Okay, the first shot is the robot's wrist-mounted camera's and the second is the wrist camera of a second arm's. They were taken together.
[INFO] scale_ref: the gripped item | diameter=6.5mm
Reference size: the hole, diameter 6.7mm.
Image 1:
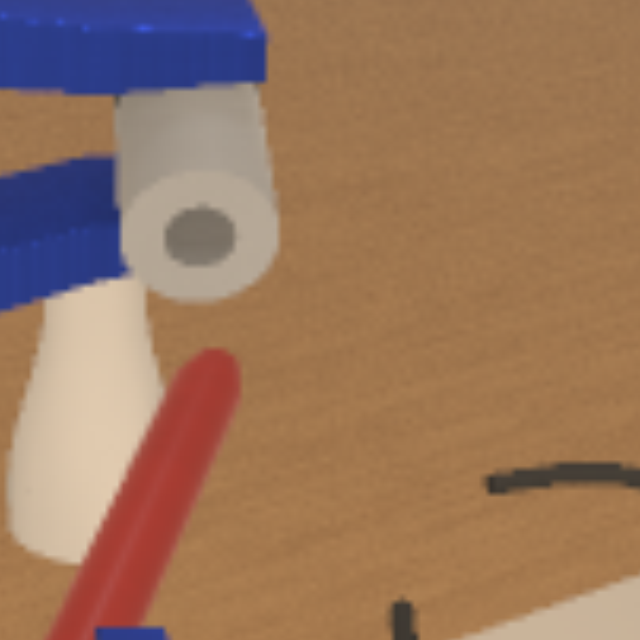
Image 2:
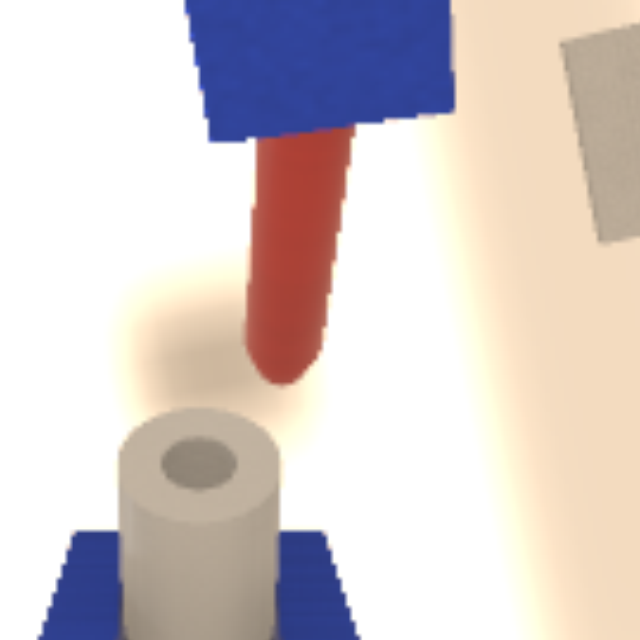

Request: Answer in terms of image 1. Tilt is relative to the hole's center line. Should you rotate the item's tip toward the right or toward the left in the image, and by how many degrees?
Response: Toward the left, 19.2°
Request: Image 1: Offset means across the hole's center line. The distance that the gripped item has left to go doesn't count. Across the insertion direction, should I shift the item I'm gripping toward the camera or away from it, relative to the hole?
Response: I should shift it toward the camera.
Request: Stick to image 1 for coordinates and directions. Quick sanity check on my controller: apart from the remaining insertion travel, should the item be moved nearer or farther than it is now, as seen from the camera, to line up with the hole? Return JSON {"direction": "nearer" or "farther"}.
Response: {"direction": "nearer"}
